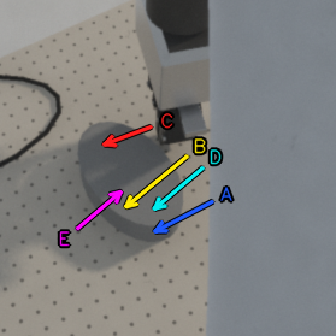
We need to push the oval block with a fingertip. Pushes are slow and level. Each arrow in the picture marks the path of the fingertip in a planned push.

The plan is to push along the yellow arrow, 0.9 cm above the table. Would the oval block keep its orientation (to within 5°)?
No
